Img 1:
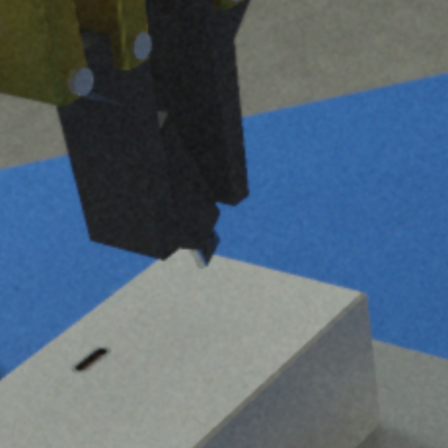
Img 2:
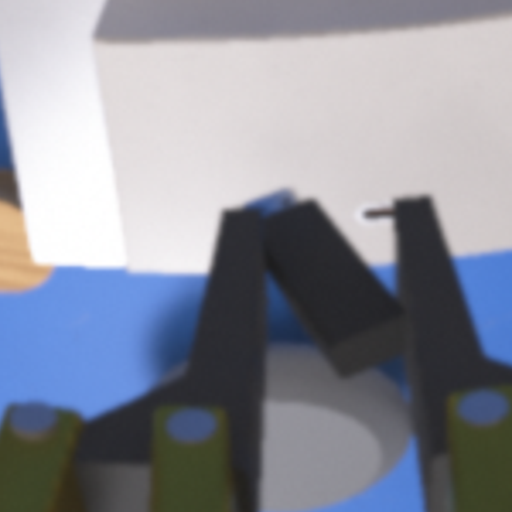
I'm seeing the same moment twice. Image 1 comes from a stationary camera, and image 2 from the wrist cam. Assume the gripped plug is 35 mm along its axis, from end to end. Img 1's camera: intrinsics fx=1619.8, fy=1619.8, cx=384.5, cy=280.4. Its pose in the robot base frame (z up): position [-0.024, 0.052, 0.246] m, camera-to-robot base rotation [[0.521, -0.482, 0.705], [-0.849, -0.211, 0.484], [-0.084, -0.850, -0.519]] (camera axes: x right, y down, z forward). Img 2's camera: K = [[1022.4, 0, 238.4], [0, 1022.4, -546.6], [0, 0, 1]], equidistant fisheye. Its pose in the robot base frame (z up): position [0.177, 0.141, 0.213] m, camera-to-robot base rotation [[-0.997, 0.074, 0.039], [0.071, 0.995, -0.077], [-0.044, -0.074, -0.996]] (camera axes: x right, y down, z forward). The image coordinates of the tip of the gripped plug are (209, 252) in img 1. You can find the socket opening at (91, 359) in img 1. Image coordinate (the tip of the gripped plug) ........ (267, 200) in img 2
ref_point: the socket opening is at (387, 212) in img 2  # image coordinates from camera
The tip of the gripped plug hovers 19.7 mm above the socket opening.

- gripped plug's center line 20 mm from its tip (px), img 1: (172, 186)
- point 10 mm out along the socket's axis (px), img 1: (82, 318)
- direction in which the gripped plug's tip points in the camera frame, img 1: [0.27, 0.61, 0.74]
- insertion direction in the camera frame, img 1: [0.08, 0.85, 0.52]
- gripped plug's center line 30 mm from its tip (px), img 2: (355, 322)
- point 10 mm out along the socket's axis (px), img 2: (392, 248)
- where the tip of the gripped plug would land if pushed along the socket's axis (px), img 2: (269, 129)
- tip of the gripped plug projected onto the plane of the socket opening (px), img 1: (223, 336)
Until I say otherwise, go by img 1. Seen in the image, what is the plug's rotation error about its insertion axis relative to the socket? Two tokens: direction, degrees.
anticlockwise 8
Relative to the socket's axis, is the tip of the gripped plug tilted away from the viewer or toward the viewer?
away
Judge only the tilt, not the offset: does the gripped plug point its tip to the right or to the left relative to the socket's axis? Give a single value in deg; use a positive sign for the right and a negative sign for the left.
15
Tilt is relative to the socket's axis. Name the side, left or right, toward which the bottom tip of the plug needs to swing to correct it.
left
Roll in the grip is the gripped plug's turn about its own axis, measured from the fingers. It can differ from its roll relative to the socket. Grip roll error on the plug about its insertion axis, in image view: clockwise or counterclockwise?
counterclockwise
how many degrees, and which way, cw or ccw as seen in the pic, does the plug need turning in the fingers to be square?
8° cw
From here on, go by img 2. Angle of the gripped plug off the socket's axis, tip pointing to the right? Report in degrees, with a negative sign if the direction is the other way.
-22
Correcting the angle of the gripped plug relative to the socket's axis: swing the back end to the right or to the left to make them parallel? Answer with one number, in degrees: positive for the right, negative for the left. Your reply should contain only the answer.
-22
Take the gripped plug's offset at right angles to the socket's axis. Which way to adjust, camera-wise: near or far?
Far.
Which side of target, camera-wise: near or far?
Near.
